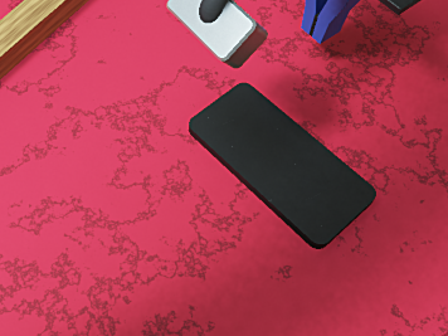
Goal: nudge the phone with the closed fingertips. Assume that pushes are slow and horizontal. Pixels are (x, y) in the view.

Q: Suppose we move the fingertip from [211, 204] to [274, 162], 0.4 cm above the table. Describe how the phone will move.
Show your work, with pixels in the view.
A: In the view, it goes mostly right.
The center of mass is at [278, 159].
The push's line passes through the center of mass.
Pushing right, through the center of mass, slides it with almost no turn.
Answer: It slides along with almost no turn.
